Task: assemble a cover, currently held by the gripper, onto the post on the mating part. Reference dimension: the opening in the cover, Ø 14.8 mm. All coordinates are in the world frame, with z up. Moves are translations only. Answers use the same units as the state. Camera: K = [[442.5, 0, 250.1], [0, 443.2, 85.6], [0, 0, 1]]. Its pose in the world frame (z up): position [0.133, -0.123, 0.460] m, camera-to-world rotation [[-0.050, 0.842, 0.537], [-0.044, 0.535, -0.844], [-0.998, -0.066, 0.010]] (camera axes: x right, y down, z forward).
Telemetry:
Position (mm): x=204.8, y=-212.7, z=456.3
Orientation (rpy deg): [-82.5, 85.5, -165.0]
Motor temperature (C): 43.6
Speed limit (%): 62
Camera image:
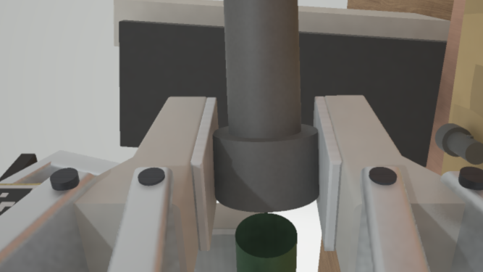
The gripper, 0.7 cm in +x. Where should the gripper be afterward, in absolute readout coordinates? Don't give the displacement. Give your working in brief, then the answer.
Now at x=204.8, y=-212.7, z=456.3
Move by x=7.0, y=0.0, z=0.0
x: 204.8 + 7.0 = 211.8
y: -212.7 + 0.0 = -212.7
z: 456.3 + 0.0 = 456.3
So: x=211.8, y=-212.7, z=456.3

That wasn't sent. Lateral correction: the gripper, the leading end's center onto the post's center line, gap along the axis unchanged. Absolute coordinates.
x=204.2, y=-208.0, z=456.5
